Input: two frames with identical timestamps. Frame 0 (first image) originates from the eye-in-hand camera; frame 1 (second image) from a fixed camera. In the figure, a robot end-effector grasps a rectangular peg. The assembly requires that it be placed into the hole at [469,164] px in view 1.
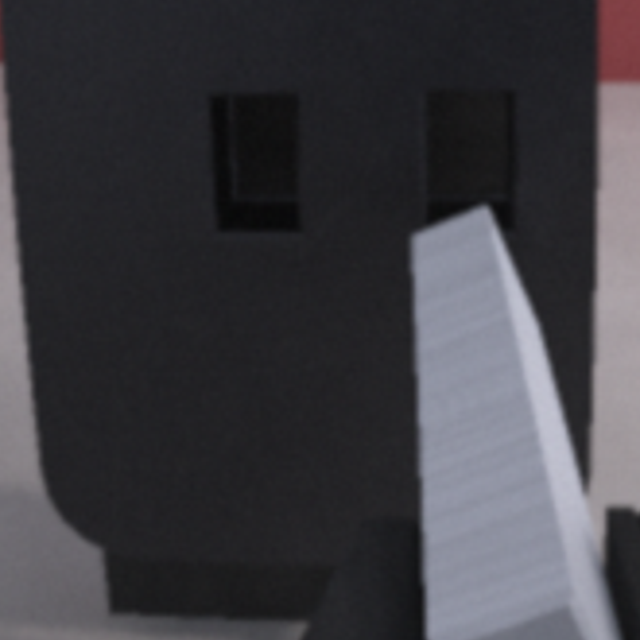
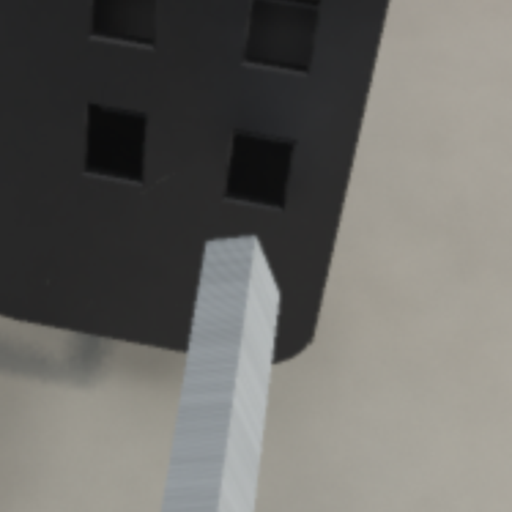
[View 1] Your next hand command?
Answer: Swing the rectangular peg's back end 2° left, pivoting on its tip. Roll it 22° clockwise, as seen from its back end. Shift the rectangular peg 0.7 mm left and 10.5 mm up in the image. Then guide it straight in.
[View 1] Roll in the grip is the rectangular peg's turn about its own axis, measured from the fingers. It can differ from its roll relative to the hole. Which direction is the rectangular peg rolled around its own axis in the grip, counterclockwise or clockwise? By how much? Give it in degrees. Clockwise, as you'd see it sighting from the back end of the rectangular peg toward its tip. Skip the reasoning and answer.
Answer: 22° counterclockwise
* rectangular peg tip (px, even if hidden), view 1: (475, 280)
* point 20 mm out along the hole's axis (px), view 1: (471, 206)
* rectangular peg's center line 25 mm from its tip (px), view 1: (489, 361)
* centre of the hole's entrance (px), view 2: (258, 171)
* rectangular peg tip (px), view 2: (243, 265)
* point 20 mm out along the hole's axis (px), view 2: (242, 250)
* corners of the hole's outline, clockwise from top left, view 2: (234, 130), (294, 141), (281, 209), (224, 199)
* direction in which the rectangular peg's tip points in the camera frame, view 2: [0.15, -0.70, 0.70]
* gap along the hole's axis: 14.0 mm
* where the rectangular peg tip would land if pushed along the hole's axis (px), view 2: (254, 211)
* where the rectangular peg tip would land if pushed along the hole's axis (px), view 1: (473, 245)
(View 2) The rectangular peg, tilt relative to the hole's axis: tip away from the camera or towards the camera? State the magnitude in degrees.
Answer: 1° towards
